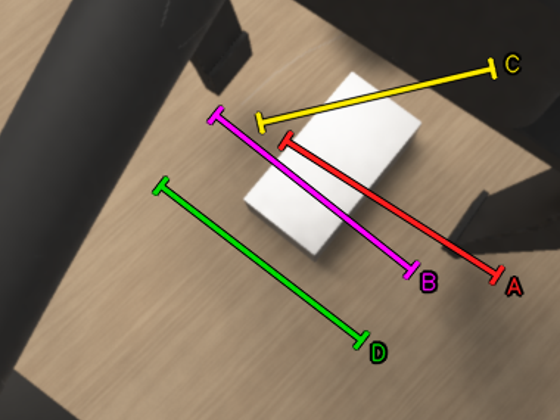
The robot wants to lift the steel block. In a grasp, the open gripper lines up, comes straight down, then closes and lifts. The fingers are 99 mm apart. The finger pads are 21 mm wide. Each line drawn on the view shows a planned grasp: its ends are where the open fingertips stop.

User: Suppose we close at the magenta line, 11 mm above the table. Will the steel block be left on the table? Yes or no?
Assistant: No
